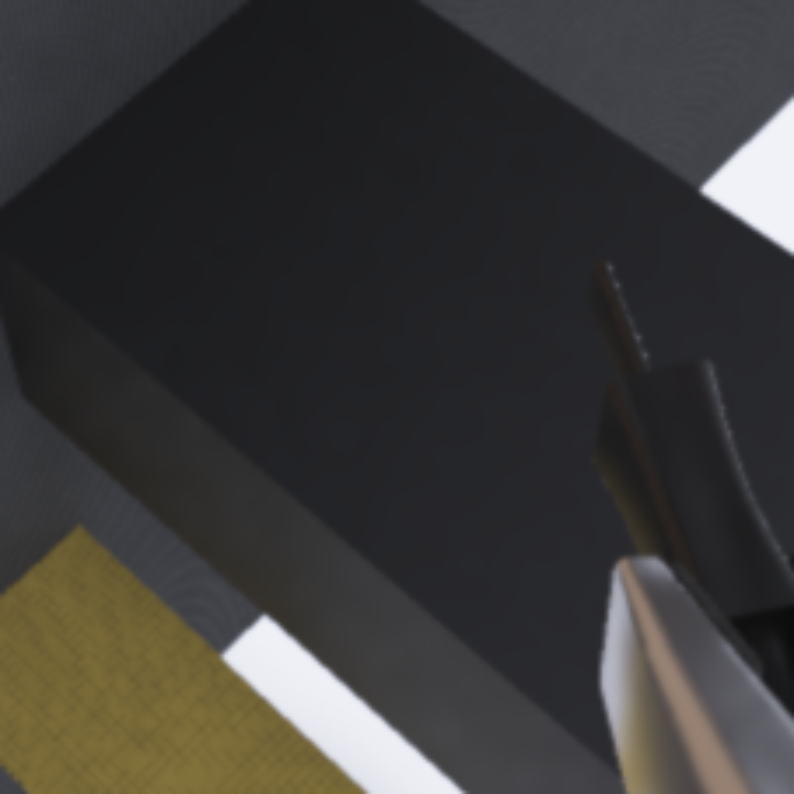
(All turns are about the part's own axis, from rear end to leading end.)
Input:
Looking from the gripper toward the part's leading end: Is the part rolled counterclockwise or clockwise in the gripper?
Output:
counterclockwise

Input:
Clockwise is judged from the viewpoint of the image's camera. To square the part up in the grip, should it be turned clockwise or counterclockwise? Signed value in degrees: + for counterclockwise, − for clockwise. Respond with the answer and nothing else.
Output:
-10

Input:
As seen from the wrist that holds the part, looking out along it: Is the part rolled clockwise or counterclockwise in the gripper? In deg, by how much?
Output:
10° counterclockwise
